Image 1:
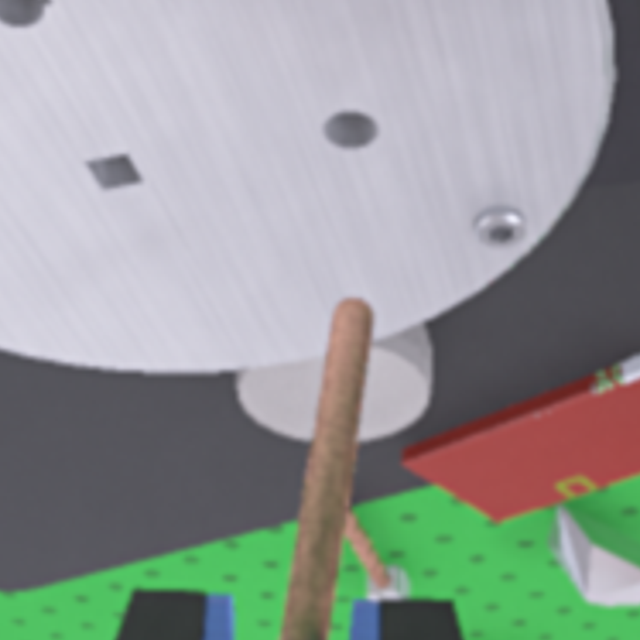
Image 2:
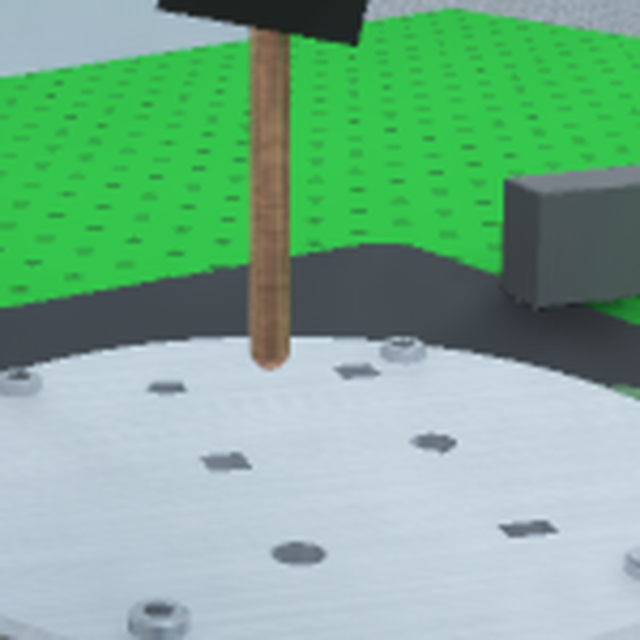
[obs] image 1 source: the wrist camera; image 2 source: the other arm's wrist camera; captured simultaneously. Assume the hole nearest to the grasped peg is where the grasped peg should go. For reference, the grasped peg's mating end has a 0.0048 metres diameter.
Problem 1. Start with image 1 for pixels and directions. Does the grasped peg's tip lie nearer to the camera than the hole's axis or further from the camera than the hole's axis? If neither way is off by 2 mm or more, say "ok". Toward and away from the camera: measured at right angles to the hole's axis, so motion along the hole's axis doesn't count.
Further
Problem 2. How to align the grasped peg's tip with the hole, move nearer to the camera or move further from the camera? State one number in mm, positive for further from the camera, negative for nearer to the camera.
-3.7
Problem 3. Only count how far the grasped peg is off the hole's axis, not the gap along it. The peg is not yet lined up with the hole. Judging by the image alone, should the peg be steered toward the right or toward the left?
Toward the left
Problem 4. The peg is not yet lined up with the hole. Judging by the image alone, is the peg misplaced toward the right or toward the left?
Toward the right
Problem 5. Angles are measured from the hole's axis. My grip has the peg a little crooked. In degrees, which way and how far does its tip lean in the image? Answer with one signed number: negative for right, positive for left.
-7°
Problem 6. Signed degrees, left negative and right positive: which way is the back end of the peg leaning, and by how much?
-7°
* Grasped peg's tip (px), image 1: (355, 301)
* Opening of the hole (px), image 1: (350, 130)
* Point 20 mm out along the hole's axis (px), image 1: (350, 259)
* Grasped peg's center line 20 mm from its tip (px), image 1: (332, 454)
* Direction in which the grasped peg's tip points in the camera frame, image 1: [0.16, -0.89, 0.42]
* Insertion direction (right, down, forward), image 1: [0.04, -0.90, 0.43]
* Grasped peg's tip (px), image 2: (269, 369)
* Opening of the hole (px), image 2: (298, 553)
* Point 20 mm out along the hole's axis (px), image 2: (300, 393)
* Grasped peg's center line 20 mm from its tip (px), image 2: (269, 198)
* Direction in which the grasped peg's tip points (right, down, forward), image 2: [0.00, 1.00, 0.09]
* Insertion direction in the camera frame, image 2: [0.00, 0.98, 0.21]
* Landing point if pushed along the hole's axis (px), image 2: (268, 556)
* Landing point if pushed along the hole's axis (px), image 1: (356, 150)
